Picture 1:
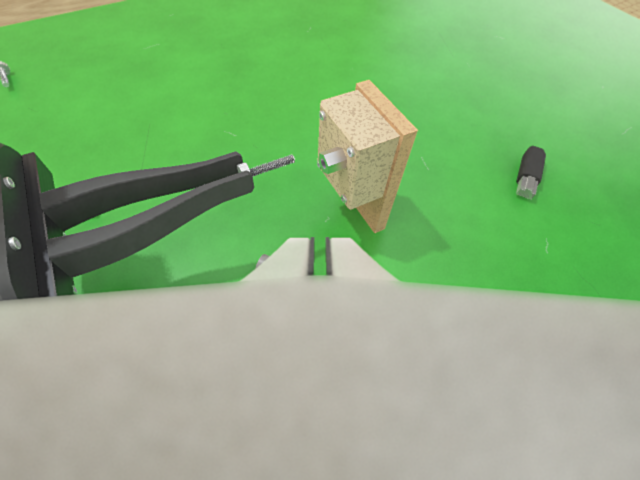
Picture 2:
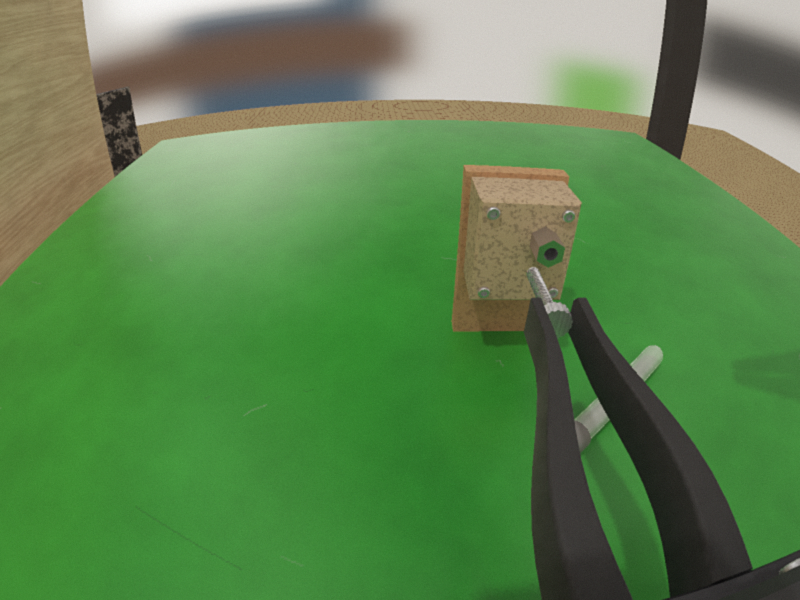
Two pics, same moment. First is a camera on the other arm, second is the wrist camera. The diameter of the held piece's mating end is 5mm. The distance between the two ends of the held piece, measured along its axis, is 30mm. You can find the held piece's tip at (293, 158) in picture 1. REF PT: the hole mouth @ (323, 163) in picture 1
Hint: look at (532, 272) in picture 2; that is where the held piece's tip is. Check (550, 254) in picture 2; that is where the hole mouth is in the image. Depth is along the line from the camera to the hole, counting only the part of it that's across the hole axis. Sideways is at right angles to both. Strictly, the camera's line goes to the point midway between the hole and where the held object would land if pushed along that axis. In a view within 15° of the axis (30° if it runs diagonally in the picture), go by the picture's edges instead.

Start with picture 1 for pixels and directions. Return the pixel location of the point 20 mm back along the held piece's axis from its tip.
(259, 170)
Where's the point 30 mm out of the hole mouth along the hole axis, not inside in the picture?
(272, 181)
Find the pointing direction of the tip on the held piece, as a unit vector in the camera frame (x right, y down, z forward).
[0.88, -0.37, 0.28]
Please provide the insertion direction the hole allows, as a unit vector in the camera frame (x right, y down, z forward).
[0.88, -0.37, 0.28]
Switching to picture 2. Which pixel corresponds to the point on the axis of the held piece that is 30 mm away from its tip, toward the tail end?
(554, 324)
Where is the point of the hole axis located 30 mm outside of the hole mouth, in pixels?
(574, 299)
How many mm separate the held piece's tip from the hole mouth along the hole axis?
13.0 mm
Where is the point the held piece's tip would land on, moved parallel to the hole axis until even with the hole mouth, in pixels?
(524, 254)
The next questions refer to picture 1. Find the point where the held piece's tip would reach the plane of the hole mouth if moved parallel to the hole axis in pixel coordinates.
(314, 151)
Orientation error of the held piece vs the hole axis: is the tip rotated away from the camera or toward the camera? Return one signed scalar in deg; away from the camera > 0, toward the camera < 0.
0
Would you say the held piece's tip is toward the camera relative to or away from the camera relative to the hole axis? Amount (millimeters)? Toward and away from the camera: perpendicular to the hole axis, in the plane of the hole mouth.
away, 7.6 mm
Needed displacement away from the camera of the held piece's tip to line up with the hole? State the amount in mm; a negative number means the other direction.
-7.6
